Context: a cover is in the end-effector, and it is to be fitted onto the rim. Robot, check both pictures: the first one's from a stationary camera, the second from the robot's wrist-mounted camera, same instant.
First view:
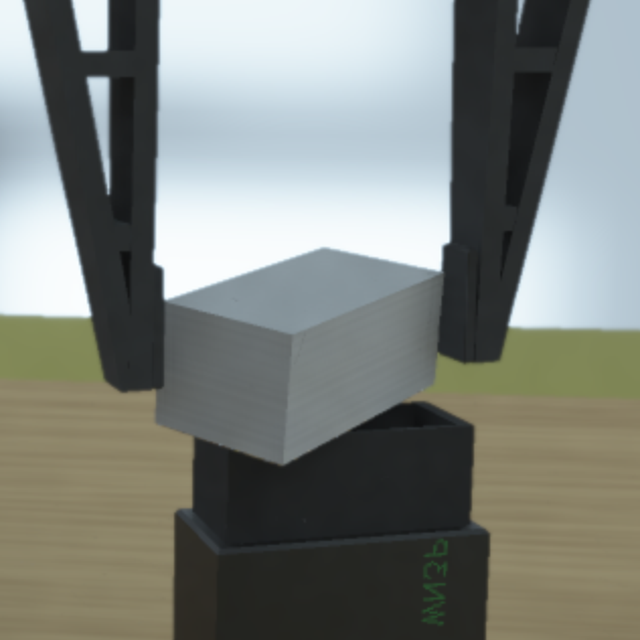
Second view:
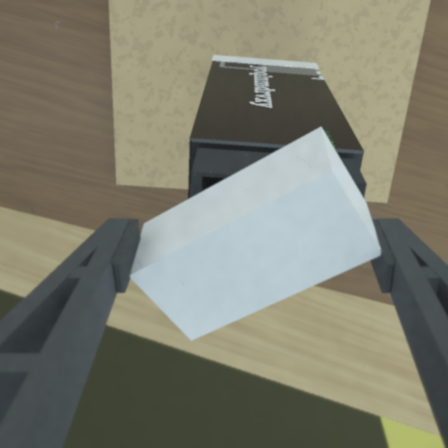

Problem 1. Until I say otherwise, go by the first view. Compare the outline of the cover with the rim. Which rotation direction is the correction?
Clockwise
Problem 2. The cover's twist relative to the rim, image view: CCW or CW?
CCW
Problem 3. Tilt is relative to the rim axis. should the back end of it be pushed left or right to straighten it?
left
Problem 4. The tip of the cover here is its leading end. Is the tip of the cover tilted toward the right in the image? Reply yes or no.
no
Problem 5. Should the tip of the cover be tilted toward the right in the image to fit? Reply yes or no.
yes
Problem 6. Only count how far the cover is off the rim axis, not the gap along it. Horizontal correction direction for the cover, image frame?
right
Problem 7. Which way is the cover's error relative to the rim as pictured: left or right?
Left
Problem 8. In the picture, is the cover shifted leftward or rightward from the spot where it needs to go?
It's shifted leftward.
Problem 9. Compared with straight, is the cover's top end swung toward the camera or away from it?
The top end is swung toward the camera.
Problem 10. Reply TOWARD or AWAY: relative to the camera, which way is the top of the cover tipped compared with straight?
TOWARD
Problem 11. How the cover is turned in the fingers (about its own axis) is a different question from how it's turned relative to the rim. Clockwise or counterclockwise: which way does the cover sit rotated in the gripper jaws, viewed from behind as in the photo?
Counterclockwise
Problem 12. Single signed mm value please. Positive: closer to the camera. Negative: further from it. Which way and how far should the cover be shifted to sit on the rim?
-2.1
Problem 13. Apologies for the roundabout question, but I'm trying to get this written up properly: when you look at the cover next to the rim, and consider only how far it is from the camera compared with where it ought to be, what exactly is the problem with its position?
It's too close to the camera
